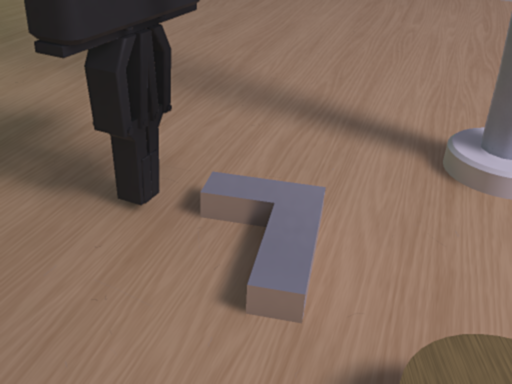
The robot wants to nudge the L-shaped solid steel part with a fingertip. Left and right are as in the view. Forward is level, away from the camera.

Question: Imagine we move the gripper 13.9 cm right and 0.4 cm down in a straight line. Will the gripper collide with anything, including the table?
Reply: Yes.
